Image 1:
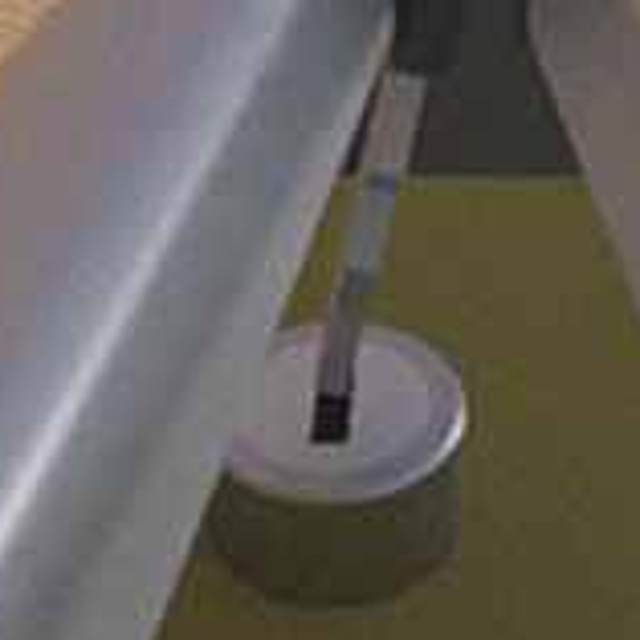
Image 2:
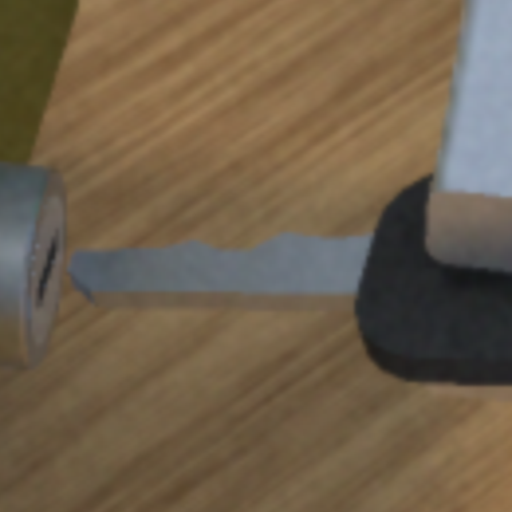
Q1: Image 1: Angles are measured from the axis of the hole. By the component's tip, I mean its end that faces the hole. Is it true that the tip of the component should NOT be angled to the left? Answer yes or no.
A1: yes

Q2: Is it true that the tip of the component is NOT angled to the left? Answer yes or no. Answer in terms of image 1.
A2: no

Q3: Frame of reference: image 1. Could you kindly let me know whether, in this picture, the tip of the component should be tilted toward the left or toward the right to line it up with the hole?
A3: The tip should be tilted toward the right.

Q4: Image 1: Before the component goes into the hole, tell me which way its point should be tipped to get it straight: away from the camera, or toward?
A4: Away
